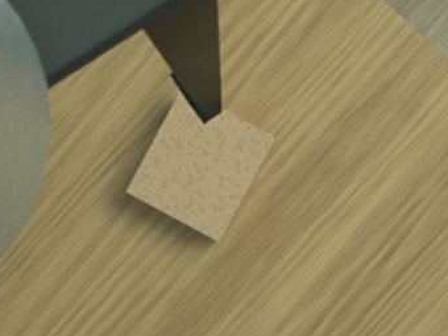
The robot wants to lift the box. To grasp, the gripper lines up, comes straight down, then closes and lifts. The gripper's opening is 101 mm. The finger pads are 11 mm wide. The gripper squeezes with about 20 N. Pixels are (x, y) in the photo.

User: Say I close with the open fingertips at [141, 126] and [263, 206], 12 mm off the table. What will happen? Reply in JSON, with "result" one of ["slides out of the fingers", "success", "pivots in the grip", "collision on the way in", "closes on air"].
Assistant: {"result": "success"}
